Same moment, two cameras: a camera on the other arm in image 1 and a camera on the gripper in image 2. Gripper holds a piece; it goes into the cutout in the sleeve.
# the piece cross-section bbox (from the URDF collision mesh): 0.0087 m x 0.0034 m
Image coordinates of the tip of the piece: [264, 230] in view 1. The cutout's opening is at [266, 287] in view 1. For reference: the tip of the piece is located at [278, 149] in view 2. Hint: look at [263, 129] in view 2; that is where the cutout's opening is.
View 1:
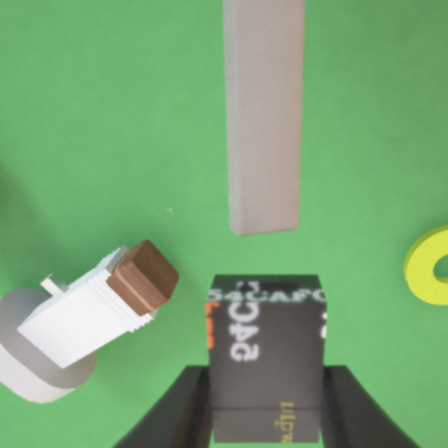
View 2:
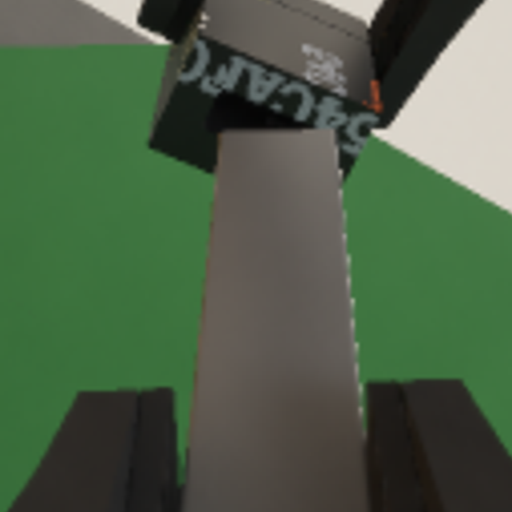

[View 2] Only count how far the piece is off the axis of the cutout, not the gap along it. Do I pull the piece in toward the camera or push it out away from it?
Push it out away from the camera, 2.3 mm.

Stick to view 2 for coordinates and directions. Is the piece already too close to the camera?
Yes

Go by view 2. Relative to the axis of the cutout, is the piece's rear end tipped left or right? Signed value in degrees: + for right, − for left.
0

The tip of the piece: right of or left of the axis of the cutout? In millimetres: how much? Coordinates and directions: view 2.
Right, 1.2 mm

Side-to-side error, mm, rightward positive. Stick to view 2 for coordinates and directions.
1.2 mm

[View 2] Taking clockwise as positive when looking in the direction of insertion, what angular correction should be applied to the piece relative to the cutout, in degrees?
26°

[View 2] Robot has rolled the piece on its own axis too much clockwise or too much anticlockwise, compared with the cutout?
anticlockwise

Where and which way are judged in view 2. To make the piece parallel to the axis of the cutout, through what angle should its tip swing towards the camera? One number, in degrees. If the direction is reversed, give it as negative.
0
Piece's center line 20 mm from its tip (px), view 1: [264, 60]
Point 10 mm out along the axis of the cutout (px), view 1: [266, 219]
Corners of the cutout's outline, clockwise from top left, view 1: [235, 282], [297, 282], [299, 292], [233, 292]
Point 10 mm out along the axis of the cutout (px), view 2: [261, 181]
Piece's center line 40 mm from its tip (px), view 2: [276, 485]
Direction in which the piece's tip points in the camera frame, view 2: [0.03, -0.37, 0.93]
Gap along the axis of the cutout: 9.1 mm
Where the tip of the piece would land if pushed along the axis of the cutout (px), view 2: [278, 104]
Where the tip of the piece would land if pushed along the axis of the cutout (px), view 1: [264, 294]

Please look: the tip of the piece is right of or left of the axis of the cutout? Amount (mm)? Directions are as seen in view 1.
Left, 0.2 mm
